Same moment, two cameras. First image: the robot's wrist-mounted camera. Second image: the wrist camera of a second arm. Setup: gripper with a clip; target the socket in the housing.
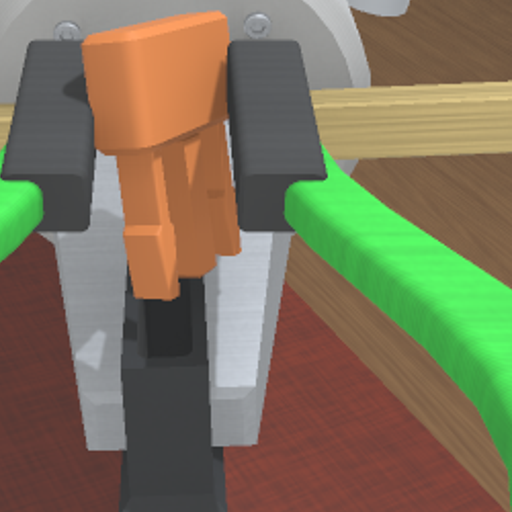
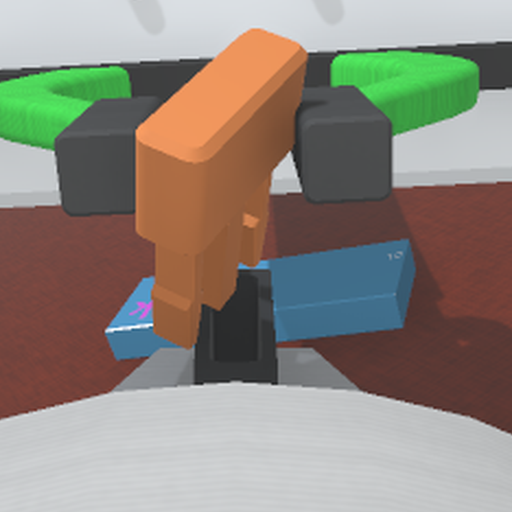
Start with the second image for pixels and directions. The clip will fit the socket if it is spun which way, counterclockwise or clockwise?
counterclockwise
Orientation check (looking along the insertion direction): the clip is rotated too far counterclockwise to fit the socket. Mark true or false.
False
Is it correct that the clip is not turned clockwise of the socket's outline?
No
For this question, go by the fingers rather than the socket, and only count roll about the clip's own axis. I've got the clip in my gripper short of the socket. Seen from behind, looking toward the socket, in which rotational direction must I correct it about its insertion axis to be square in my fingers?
Counter-clockwise
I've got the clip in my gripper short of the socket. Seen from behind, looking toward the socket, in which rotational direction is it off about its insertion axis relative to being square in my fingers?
Clockwise
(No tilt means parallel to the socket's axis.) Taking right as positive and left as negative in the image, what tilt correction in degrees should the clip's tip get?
5°
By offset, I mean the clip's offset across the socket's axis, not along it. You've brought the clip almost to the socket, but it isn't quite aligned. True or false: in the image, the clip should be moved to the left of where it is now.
False
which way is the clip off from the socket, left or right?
left
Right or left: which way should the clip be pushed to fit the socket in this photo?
It should be pushed to the right.
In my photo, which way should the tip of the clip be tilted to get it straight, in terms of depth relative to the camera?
Toward the camera
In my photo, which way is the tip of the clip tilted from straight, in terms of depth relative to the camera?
Away from the camera
